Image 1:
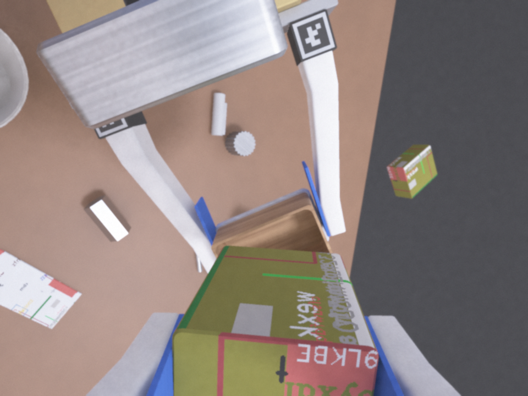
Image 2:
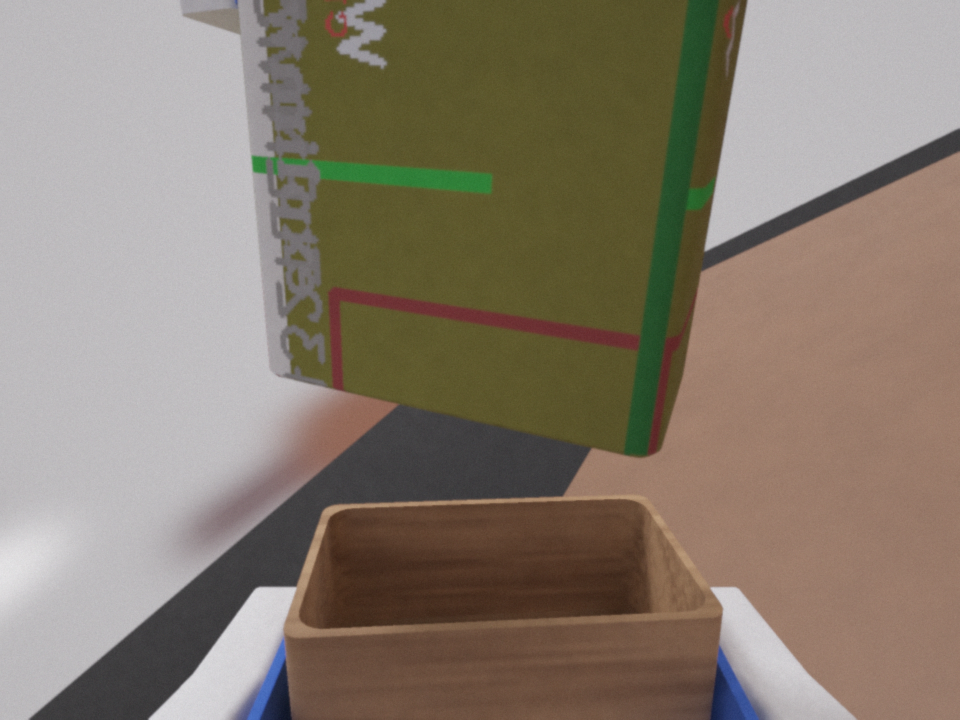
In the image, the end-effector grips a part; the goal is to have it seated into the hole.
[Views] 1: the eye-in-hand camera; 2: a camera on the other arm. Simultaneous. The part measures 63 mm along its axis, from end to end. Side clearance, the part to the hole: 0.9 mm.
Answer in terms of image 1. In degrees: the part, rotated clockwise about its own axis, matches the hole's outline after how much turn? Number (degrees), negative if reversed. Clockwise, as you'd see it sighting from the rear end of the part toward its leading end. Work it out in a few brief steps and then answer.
Across its leading end, its midline runs from (222, 275) to (337, 284)
Matched to the hole, that would run from (227, 299) to (334, 259)
So it's rolled about 27° clockwise
Final answer: -27

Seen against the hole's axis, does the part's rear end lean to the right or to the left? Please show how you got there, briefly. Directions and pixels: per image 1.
Leading end at (279, 279)
50 mm back along its center line: (273, 355)
If it were straight, that would be at (285, 367)
The difference has a component of 11.7 px to the left
At about 3.43 px/mm, that's 11.7 / 3.43 = 3.4 mm
Its rear end leans asin(3.4 / 50) = 4° that way, so its leading end points to the right
Final answer: left

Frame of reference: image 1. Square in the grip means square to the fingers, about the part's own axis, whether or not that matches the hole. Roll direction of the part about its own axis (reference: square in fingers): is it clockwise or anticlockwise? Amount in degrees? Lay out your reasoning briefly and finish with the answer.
Across its leading end, its midline runs from (222, 275) to (337, 284)
Square in the fingers, that would run from (222, 277) to (338, 282)
So it's rolled about 2° clockwise
Final answer: 2° clockwise

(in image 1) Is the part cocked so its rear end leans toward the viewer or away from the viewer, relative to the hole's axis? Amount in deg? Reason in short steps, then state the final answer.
Leading end at (279, 279)
50 mm back along its center line: (273, 355)
If it were straight, that would be at (285, 367)
The difference has a component of 12.3 px toward the viewer
At about 2.82 px/mm, that's 12.3 / 2.82 = 4.4 mm
Its rear end leans asin(4.4 / 50) = 5° that way, so its leading end points away from the viewer
Final answer: 5° toward

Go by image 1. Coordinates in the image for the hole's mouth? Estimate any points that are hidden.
(272, 252)

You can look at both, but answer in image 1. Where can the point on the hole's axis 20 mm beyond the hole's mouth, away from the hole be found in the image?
(273, 271)

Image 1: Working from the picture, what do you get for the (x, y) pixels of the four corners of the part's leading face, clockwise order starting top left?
(223, 246), (340, 254), (334, 313), (221, 303)

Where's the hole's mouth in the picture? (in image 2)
(497, 552)

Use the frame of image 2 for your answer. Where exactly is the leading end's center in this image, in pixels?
(480, 374)

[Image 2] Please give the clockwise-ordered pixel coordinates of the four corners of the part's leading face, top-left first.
(268, 374), (376, 320), (678, 374), (651, 461)

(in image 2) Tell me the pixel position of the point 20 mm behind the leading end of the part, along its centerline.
(487, 228)

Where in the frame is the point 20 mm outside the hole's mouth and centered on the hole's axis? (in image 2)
(498, 426)

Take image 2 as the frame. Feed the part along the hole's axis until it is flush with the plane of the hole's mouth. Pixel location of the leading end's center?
(480, 550)

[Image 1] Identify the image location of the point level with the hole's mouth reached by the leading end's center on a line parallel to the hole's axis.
(277, 252)

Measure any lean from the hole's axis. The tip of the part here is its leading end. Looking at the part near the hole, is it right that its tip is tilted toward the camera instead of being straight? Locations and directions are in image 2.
No
